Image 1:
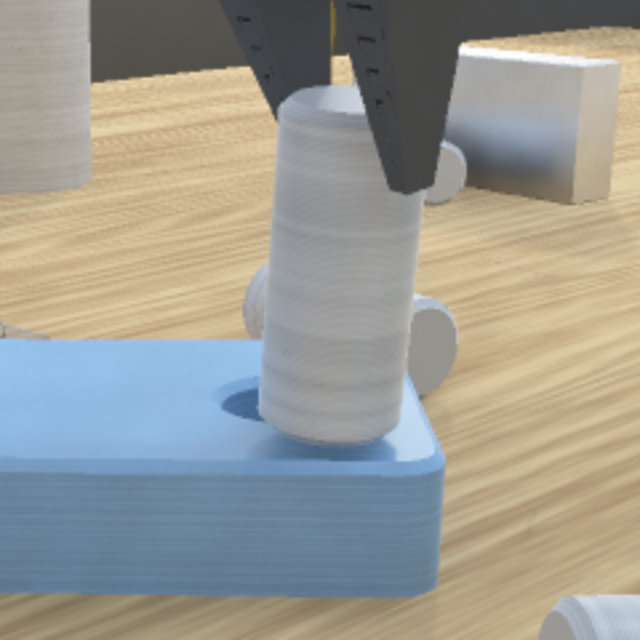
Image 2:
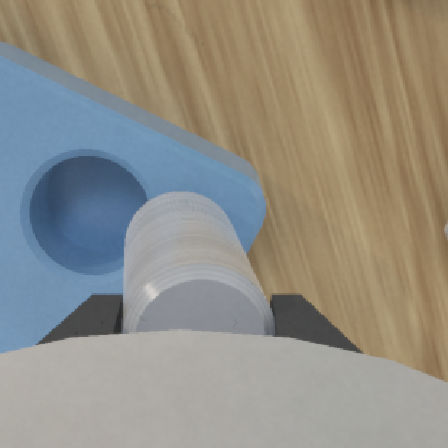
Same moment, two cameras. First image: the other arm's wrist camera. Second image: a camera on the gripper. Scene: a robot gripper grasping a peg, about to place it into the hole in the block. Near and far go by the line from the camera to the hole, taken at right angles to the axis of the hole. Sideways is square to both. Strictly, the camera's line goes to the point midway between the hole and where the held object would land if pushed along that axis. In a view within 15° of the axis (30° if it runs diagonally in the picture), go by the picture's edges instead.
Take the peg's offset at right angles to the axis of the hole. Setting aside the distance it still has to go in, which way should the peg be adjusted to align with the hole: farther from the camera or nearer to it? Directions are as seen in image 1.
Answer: Farther
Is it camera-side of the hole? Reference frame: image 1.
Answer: Yes.
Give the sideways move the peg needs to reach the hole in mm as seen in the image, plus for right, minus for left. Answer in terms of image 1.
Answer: -5.1 mm
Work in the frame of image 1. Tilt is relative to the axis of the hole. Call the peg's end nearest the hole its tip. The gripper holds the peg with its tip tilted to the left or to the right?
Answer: The tip is tilted to the left.
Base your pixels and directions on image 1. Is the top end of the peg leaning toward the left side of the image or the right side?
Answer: Right side
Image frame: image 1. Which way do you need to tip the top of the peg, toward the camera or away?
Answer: away
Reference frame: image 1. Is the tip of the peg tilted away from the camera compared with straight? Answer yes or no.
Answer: yes
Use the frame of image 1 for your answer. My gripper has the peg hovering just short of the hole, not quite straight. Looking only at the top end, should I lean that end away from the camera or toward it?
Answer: Away from the camera.
